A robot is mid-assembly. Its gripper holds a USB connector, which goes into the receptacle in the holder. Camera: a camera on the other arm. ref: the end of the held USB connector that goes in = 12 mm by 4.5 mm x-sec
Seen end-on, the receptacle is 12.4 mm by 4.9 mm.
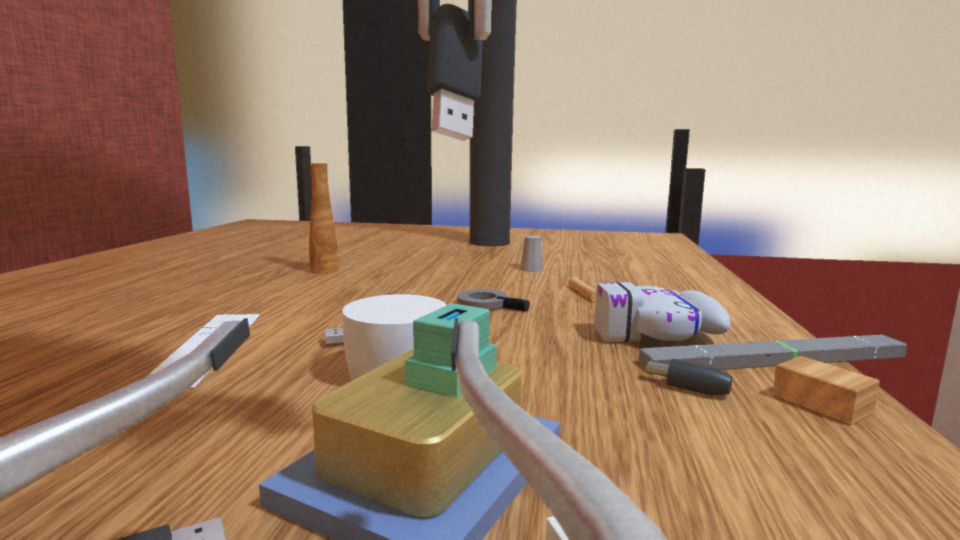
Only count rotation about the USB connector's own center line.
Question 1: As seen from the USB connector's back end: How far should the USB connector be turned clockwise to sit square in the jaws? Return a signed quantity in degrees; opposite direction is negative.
-29
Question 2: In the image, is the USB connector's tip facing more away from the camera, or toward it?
toward
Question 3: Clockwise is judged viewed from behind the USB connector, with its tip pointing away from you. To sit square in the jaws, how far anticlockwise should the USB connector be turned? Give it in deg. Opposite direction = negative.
+29
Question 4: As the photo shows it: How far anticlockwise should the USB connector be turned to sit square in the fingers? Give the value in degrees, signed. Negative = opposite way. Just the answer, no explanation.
-29
